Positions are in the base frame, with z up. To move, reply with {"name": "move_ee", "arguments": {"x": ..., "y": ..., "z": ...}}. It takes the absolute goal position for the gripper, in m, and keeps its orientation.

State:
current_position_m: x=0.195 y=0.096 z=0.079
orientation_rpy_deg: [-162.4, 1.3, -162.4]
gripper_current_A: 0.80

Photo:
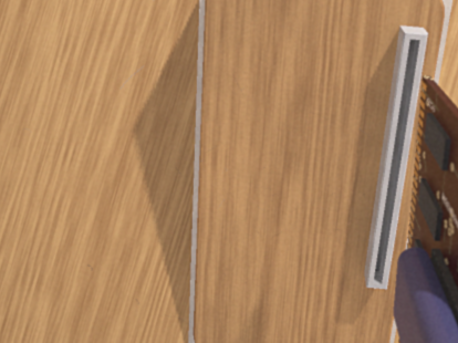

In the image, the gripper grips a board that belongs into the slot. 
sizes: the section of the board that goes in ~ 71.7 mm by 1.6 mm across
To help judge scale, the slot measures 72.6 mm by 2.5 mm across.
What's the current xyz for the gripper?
x=0.195 y=0.096 z=0.079
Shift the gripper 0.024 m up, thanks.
{"name": "move_ee", "arguments": {"x": 0.195, "y": 0.096, "z": 0.103}}
